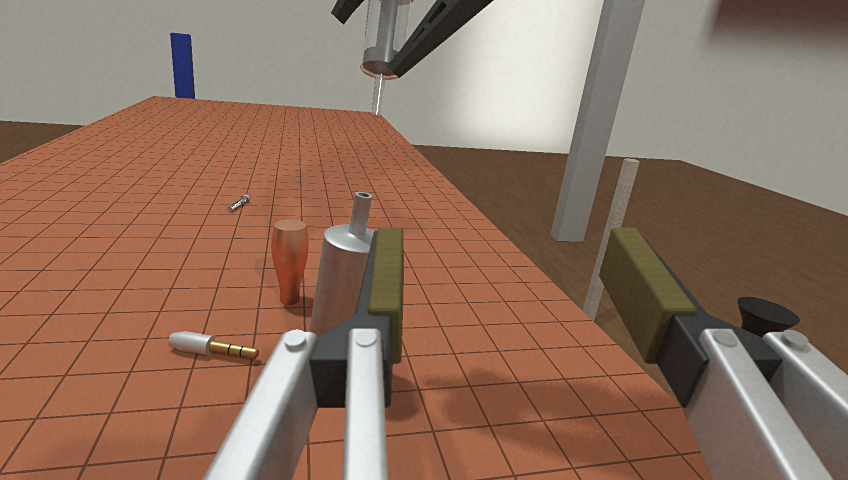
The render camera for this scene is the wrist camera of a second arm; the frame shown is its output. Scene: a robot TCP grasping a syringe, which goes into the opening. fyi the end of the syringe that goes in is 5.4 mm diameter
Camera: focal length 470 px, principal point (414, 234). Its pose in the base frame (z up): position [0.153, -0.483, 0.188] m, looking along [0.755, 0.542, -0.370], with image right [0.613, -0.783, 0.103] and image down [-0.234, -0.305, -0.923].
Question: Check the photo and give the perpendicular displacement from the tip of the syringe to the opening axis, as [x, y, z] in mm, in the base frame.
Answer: [-1.6, -2.7, -0.2]
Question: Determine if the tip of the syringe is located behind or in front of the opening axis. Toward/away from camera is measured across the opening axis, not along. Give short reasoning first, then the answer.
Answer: Tip at (375, 116), opening at (363, 194)
Gap along the axis ≈ 40.3 mm
Pushed straight in, it lands at (362, 192)
Its miss has a component of 1.8 px away from the viewer
Scale that way ≈ 0.61 px/mm
Offset = 1.8 / 0.61 = 3.0 mm
=> Behind
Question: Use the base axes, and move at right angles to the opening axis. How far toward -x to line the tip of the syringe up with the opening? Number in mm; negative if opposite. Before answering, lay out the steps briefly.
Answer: Move to the right ≈ 1.0 mm, along [0.65, -0.75, -0.11]
Move away from the viewer ≈ -3.0 mm, along [0.76, 0.65, 0.02]
x: 1.0 × 0.65 + -3.0 × 0.76 = -1.6 mm
=> 1.6
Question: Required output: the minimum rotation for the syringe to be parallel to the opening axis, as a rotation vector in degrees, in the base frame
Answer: [21, -19, -3]
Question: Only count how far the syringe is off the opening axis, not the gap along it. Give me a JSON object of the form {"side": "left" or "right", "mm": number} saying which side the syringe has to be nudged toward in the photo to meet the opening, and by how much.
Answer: {"side": "right", "mm": 1.0}
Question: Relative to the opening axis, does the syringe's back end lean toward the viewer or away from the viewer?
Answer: Away
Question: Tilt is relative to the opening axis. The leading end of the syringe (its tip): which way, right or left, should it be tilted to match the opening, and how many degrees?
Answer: Left, 3°
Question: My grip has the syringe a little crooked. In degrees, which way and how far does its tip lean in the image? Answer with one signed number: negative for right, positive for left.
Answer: -3°
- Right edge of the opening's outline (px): (369, 195)
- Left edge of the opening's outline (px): (358, 193)
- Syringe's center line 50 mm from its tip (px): (387, 20)
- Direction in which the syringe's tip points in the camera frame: [-0.11, 0.99, -0.09]
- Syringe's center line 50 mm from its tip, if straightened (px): (395, 6)
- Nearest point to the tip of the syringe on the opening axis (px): (377, 117)
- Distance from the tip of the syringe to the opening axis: 3.2 mm
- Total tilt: 28 degrees
